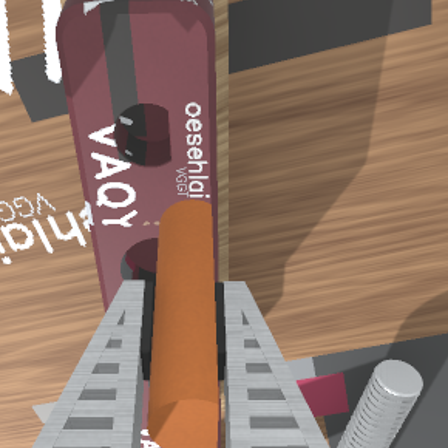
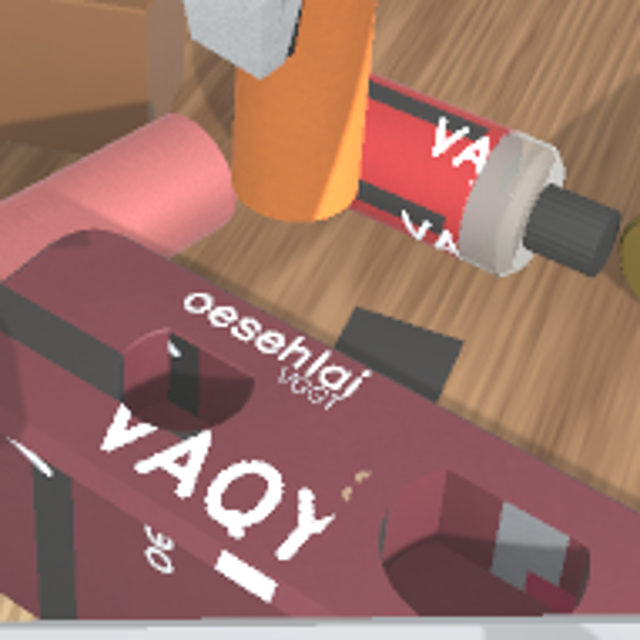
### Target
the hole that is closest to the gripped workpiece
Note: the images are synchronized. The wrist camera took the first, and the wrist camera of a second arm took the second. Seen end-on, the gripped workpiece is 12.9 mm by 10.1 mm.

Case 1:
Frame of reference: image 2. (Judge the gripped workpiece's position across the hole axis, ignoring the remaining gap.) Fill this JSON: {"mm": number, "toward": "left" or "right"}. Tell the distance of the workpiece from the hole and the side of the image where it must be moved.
{"mm": 10.6, "toward": "left"}
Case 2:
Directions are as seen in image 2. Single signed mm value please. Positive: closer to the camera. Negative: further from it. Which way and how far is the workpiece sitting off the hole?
-4.0
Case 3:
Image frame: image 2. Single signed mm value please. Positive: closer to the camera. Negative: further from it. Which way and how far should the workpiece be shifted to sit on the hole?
4.0
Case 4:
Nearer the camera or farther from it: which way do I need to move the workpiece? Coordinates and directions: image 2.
Nearer the camera.
